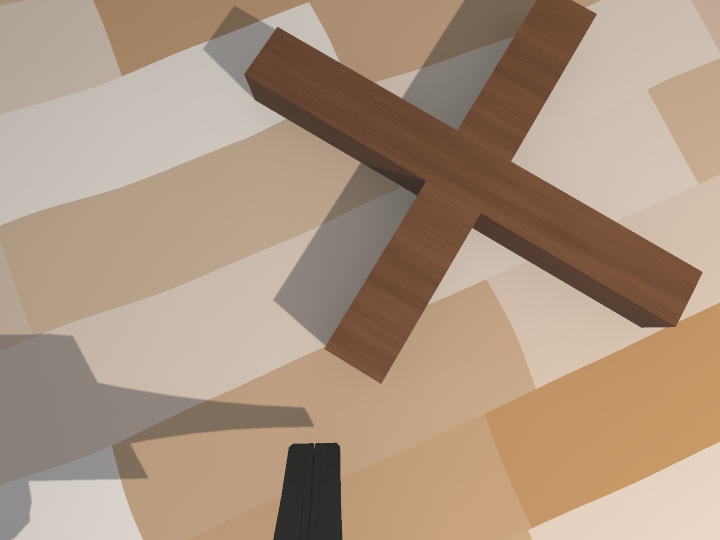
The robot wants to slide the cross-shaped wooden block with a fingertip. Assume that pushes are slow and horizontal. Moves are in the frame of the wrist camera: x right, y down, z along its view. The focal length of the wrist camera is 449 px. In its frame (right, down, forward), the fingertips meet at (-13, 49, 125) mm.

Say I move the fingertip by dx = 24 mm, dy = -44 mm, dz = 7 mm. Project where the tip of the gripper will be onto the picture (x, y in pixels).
(398, 289)

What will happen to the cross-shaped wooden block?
It slides along with almost no turn.

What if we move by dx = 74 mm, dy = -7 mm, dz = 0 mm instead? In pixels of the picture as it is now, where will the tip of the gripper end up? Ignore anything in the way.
(581, 421)

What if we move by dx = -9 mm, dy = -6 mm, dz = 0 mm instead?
(284, 425)

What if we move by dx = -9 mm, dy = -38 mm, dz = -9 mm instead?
(277, 315)
